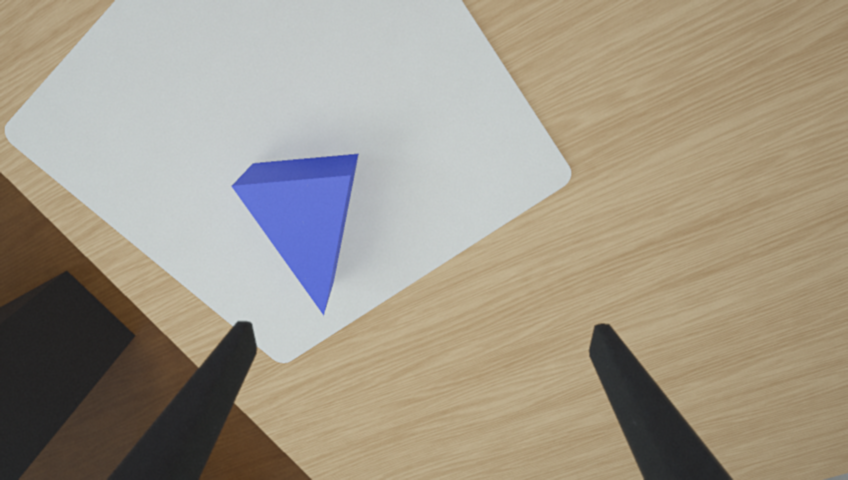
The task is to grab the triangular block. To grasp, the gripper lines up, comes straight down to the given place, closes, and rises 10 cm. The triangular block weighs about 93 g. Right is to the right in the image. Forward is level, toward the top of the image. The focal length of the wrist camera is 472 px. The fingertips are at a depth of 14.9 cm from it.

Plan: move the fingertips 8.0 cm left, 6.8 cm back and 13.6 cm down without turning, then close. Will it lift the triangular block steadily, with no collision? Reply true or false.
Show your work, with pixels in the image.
Open fingertips: (215, 278) and (381, 279)
Their height above the table: 1.7 cm
Way in: clear.
The fingers overlap it by 1.9 cm from their tips.
Width at the pads: 1.2 cm
Once gripped, the pads press on it about 20° from head-on.
Weight: about 93 g
Center of mass: (309, 216), 4.5 cm horizontally from the middle of where it's gripped
The pads can hold that.
Answer: true

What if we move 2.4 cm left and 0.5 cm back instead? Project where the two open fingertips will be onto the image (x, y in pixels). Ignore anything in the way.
(181, 346) and (512, 349)

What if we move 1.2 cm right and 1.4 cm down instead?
(303, 309) and (614, 311)

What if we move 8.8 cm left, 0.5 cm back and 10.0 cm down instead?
(146, 211) and (355, 213)

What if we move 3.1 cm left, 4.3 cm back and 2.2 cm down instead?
(215, 382) and (478, 384)
